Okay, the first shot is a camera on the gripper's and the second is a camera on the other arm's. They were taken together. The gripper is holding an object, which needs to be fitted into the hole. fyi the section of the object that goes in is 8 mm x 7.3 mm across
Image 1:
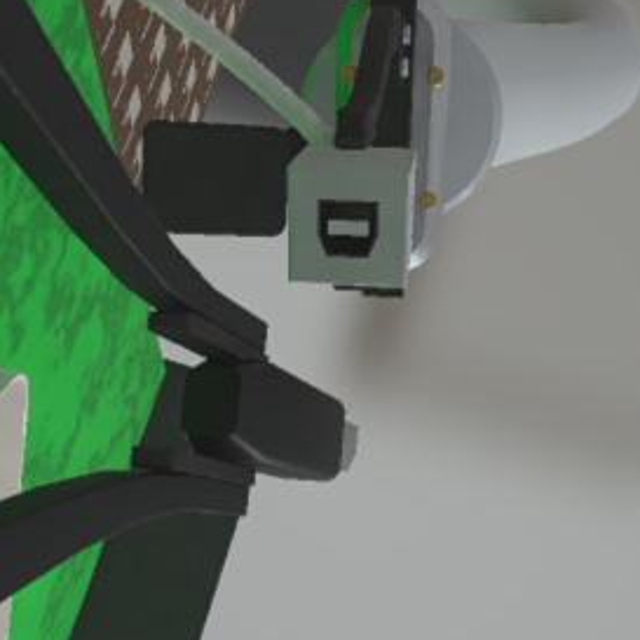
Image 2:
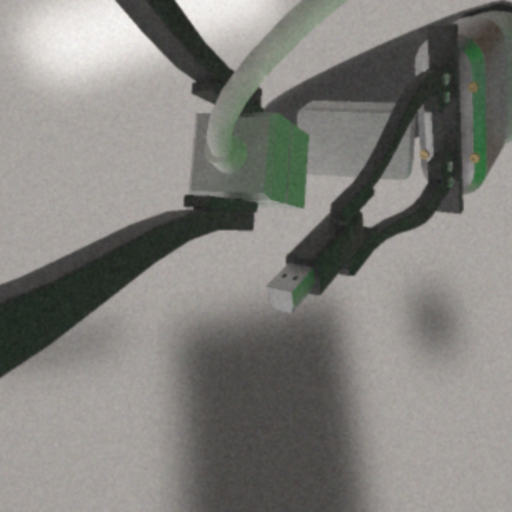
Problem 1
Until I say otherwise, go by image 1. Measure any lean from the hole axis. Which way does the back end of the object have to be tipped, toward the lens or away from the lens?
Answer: Away from the lens
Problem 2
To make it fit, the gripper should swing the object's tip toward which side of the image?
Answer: Left
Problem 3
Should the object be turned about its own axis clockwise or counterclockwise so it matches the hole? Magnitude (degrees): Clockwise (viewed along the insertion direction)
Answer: 3° clockwise
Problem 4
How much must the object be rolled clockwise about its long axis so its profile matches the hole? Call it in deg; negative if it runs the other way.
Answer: 3
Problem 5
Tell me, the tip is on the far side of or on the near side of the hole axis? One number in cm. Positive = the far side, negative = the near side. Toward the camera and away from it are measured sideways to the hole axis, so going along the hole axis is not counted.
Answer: 3.1
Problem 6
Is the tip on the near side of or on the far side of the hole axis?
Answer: Far side
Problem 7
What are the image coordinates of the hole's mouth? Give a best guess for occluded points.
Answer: (347, 229)
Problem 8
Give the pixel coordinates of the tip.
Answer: (333, 448)
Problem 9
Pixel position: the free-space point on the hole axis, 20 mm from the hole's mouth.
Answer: (332, 262)
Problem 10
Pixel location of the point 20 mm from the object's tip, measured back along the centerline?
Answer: (289, 431)
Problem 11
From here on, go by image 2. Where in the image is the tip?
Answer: (280, 300)
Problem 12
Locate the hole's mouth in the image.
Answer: (271, 171)
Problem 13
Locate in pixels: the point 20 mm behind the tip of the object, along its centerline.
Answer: (316, 261)
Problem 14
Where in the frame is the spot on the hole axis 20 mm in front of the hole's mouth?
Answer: (296, 181)
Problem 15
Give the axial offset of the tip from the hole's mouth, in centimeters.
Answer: 1.2
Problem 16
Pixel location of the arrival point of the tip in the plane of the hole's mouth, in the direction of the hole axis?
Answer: (263, 303)
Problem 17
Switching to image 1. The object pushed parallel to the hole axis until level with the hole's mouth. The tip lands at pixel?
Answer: (341, 417)
